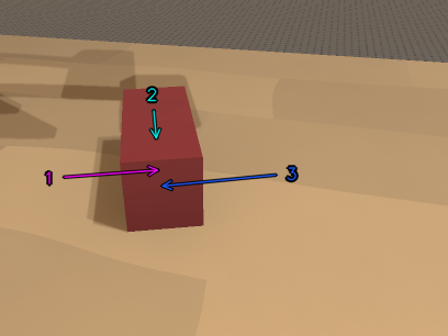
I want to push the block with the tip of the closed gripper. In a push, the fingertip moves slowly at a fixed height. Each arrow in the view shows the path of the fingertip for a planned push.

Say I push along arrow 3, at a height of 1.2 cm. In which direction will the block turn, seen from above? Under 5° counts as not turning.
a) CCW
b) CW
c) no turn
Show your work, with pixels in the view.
The push goes from [275, 175] to [162, 185].
In the view, it goes mostly left.
The center of mass is at [159, 150].
The push's line passes below the center of mass.
Pushing left, below the center of mass, turns it clockwise.
Answer: b
